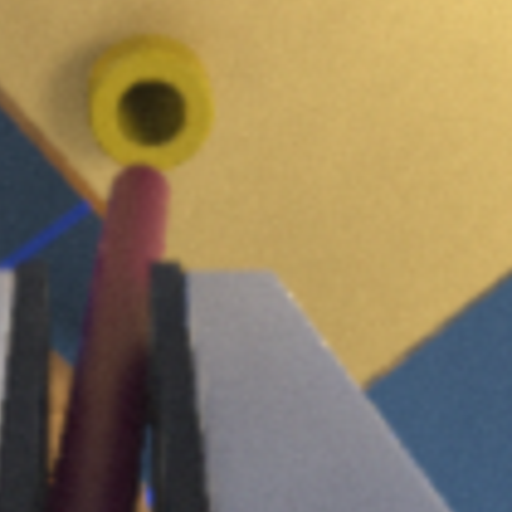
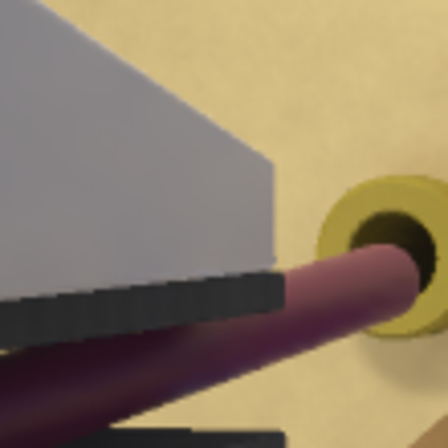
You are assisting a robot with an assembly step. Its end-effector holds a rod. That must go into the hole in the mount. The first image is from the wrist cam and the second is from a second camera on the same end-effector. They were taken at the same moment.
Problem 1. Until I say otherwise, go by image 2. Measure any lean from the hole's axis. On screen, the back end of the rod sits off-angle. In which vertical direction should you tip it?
Up
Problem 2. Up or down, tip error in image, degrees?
Up 4°
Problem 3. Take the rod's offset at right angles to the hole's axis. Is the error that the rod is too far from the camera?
No
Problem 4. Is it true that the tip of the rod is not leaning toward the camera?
No
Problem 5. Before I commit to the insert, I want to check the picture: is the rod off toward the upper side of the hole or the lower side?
It's off toward the lower side in the picture.
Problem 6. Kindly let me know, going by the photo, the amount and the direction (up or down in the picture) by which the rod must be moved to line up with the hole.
Up, 1.3 mm
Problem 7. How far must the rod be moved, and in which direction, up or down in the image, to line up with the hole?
1.3 mm up
